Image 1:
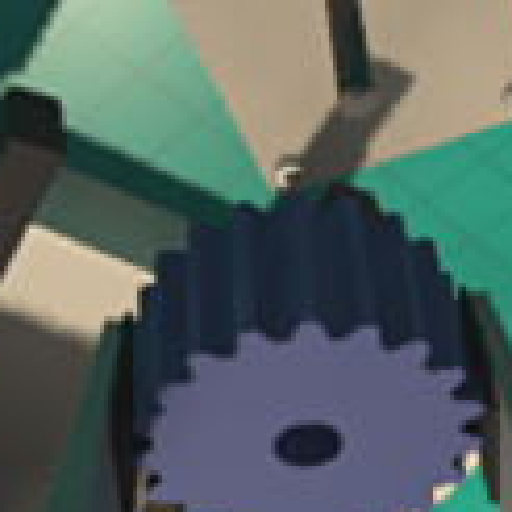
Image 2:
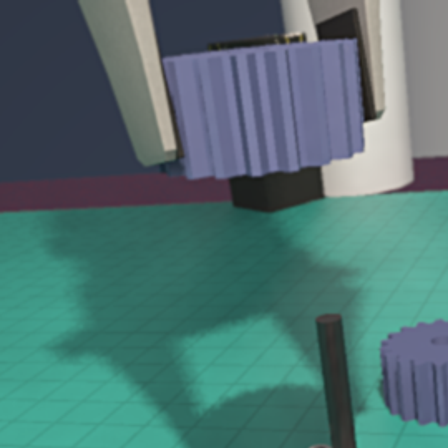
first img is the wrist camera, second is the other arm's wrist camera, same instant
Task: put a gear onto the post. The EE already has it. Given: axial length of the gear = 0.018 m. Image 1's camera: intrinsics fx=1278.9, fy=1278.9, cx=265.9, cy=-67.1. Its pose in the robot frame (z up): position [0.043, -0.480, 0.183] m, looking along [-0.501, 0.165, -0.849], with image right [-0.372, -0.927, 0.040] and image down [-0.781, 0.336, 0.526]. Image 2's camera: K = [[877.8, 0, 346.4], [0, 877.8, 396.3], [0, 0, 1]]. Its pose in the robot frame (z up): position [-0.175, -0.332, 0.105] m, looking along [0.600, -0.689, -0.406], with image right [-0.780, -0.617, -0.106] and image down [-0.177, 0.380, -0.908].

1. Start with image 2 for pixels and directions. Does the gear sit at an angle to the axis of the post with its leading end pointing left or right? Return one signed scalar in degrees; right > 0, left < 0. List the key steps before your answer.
Leading end at (263, 158)
10 mm back along its center line: (255, 98)
If it were straight, that would be at (254, 98)
The difference has a component of 0.8 px right
At about 5.87 px/mm, that's 0.8 / 5.87 = 0.1 mm
Its back end leans asin(0.1 / 10) = 1° that way, so its leading end points left
So: -1

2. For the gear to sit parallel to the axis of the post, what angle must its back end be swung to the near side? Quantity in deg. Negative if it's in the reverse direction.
0

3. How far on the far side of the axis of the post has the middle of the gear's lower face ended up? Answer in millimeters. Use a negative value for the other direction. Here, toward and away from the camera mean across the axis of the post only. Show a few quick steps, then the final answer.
Image 2: leading end at (263, 158), post at (328, 317)
Image 1: leading end at (295, 309), post at (358, 102)
Let g be the gap along the axis, d the offset away from image 2's camera, and s the offset to the right in image 2
s ≈ -8.2 mm
In image 2 it looks 28.9 mm out along the axis: 0.95 g + 0.32 d + 0.01 s = 28.9
In image 1 it looks 22.0 mm out along the axis: 0.64 g - 0.64 d + 0.43 s = 22.0
Solving: g = 32.9 mm, d = -7.0 mm
So: -7.0
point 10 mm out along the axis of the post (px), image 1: (366, 152)
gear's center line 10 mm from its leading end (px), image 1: (302, 382)
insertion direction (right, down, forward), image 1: [-0.04, -0.53, 0.85]
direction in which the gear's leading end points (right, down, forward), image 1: [-0.05, -0.53, 0.85]
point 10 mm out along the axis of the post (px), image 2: (322, 269)
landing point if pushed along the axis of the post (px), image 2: (288, 334)
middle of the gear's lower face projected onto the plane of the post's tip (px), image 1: (281, 120)

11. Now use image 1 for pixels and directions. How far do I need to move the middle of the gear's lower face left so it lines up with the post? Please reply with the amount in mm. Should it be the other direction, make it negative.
-10.6

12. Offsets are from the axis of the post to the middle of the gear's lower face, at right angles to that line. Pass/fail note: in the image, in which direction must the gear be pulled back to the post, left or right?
Right
